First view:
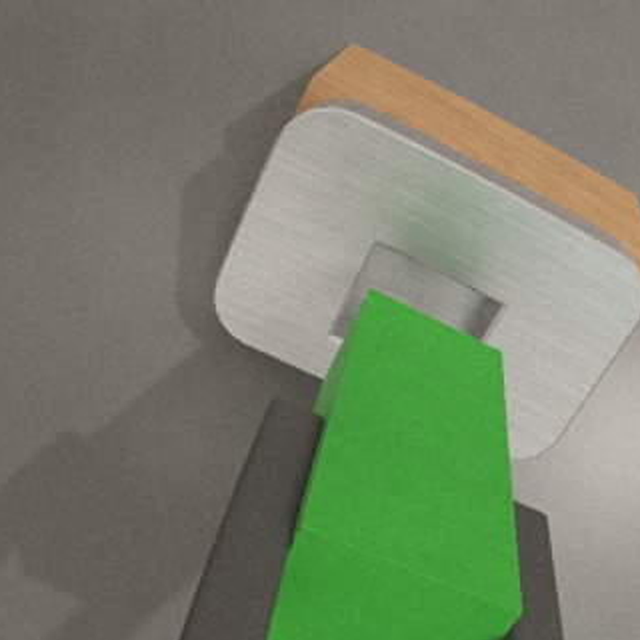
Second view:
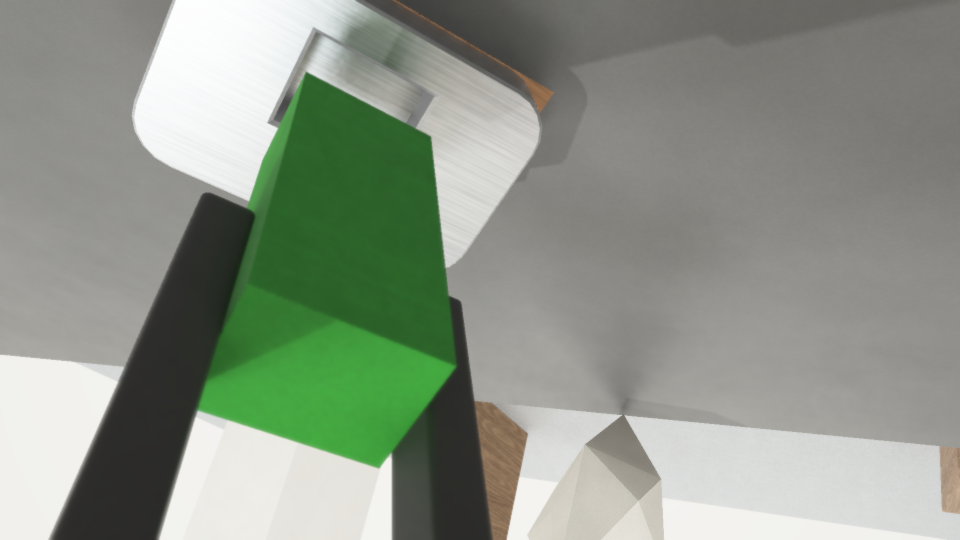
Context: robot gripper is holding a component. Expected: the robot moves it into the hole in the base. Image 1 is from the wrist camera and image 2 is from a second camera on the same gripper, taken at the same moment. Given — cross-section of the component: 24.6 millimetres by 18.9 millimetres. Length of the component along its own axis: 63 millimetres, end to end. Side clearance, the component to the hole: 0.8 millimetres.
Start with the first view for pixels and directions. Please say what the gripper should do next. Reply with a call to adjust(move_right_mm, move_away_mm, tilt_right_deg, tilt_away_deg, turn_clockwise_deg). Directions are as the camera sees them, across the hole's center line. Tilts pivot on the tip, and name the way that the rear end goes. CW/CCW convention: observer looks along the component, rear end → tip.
adjust(-0.4, 0.0, 0, 0, 0)
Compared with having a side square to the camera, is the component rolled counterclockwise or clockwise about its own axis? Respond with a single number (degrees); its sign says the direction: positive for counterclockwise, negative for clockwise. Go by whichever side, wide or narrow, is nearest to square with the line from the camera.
-19
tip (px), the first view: [411, 365]
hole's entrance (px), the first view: [415, 321]
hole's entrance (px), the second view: [353, 109]
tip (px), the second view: [347, 147]
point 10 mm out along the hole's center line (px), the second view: [351, 129]
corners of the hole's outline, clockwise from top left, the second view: [315, 33], [434, 97], [387, 177], [272, 121]
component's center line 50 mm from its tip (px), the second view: [328, 314]
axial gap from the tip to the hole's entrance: 18.7 mm
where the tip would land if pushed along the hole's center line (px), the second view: [351, 108]
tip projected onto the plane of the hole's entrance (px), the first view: [417, 321]
